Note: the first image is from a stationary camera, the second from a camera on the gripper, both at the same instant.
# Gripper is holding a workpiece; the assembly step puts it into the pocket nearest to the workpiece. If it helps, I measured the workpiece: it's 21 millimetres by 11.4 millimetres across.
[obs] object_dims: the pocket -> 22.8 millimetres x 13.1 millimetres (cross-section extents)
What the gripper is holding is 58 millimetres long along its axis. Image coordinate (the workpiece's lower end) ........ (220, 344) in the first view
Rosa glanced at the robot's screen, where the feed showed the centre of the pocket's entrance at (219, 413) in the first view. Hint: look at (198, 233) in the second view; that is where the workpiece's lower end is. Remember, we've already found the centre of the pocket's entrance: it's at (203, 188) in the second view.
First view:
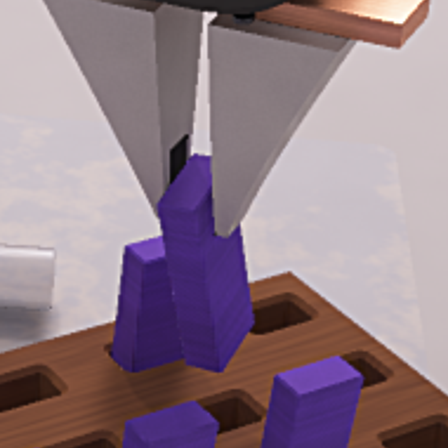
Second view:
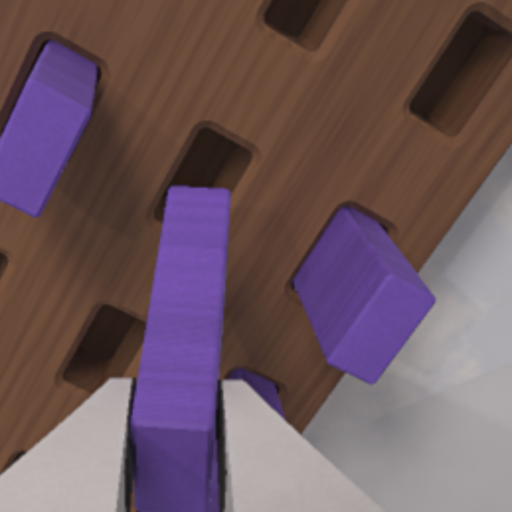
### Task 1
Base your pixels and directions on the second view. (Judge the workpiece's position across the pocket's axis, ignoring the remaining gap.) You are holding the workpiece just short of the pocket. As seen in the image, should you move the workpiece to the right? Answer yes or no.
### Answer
Yes
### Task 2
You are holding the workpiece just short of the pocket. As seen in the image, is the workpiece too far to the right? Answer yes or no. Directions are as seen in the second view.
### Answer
No
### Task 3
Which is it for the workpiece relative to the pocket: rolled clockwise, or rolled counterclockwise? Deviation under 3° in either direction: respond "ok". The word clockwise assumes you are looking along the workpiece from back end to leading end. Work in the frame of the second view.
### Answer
Counterclockwise
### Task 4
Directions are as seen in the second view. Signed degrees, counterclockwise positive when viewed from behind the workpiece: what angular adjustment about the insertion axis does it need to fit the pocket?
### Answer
-29
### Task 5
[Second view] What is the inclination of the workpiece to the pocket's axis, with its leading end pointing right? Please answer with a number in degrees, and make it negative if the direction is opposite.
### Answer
11
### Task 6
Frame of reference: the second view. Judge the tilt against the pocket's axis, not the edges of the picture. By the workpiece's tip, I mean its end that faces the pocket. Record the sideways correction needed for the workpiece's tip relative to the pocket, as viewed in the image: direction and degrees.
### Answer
Left, 11°
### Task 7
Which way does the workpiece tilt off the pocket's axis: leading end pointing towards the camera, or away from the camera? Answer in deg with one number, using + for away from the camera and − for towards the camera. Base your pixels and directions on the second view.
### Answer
-14
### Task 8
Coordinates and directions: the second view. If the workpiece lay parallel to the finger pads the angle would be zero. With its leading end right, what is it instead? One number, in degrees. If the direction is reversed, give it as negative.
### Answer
4
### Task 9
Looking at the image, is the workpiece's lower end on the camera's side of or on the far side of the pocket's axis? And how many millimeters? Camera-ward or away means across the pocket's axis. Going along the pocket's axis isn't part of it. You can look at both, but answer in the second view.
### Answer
Far side, 1.0 mm
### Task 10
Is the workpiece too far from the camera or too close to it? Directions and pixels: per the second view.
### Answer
Too far from the camera, by 1.0 mm.
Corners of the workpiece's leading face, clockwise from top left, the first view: (219, 316), (252, 324), (220, 373), (187, 364)
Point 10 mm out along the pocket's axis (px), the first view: (224, 384)
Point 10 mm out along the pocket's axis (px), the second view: (206, 202)
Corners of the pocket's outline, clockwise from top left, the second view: (203, 125), (257, 156), (202, 246), (150, 219)
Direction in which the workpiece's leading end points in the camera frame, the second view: [0.08, -0.70, 0.70]
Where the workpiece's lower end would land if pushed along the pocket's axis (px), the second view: (190, 196)
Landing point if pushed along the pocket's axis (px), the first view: (208, 412)
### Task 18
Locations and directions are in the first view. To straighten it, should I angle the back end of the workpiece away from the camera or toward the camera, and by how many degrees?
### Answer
Away from the camera, 13 degrees
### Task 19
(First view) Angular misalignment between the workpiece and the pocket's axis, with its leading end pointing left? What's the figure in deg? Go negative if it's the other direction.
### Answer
-13
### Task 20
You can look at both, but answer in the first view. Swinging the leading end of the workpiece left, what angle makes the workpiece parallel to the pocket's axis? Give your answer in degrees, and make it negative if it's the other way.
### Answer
13
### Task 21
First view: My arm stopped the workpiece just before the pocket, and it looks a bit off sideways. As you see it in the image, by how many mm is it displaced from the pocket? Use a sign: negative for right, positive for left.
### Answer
+3.0 mm
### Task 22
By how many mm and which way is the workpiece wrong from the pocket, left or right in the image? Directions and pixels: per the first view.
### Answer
3.0 mm left
